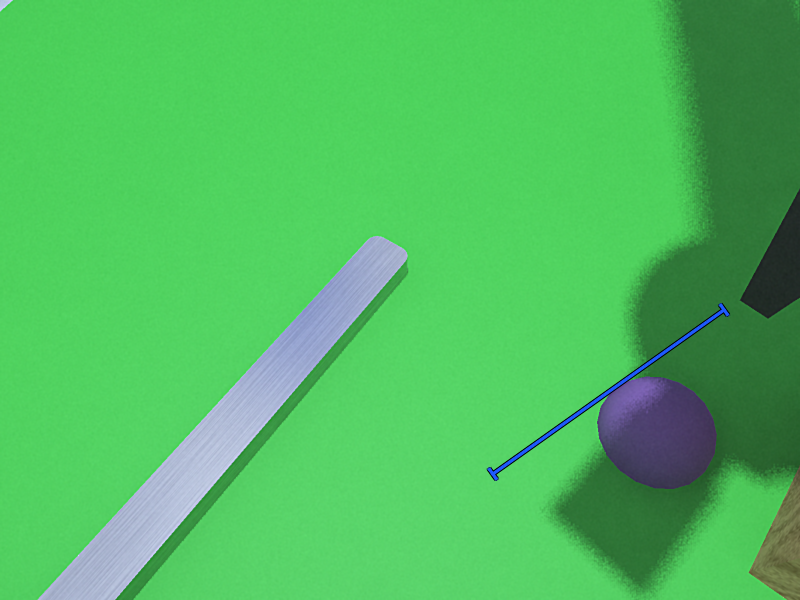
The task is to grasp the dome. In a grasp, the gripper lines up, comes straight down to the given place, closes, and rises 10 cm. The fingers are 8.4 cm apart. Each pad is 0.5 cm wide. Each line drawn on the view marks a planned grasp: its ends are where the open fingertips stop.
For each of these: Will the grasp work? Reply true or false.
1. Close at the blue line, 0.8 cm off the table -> false
